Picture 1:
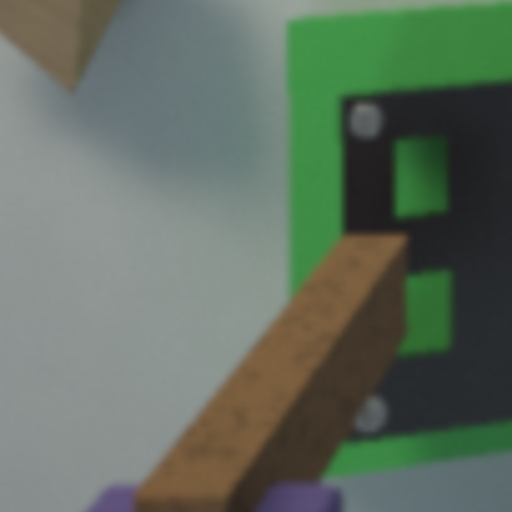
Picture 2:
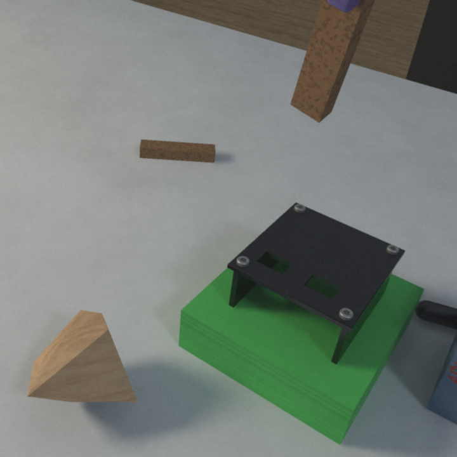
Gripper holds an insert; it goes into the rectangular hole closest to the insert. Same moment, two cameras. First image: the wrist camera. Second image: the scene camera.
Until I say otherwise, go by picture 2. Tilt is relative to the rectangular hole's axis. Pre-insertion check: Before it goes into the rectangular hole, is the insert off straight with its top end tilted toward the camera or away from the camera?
Its top end is tilted 15° toward the camera.

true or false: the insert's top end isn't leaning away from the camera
true

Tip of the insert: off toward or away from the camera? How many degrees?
Away, 15°

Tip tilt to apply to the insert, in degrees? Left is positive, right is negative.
-6°

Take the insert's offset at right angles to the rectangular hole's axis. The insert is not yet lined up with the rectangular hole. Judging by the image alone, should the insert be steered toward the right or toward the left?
Toward the left
